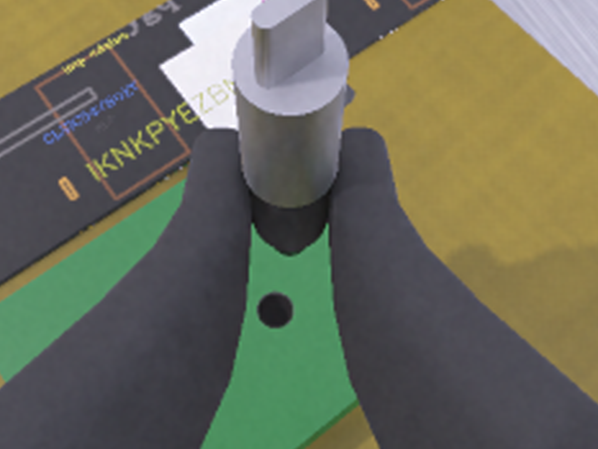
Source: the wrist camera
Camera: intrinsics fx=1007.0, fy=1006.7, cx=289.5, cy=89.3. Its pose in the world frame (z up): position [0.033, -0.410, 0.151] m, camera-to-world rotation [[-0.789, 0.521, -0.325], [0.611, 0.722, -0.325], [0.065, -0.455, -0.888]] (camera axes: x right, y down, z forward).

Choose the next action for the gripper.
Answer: Tilt the held piece's top 3.7° right, pivoting on its tip. Then slide it straight in.

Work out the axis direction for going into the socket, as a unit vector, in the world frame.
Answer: [0.00, 0.00, -1.00]

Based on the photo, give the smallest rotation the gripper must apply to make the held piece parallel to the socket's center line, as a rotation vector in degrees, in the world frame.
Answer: [-2, -3, 0]

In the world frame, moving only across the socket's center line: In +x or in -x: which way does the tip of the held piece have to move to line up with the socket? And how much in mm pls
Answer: 0.0 mm

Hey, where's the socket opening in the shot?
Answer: [275, 309]

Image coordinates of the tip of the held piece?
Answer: [290, 238]

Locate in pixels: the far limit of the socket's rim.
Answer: [278, 293]

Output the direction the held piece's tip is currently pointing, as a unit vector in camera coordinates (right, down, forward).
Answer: [0.00, 0.45, 0.89]

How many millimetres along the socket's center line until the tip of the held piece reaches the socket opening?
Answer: 35.6 mm

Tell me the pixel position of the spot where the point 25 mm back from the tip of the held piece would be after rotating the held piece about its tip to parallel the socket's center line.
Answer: [305, 163]

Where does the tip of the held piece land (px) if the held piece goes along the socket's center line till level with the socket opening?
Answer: [275, 309]
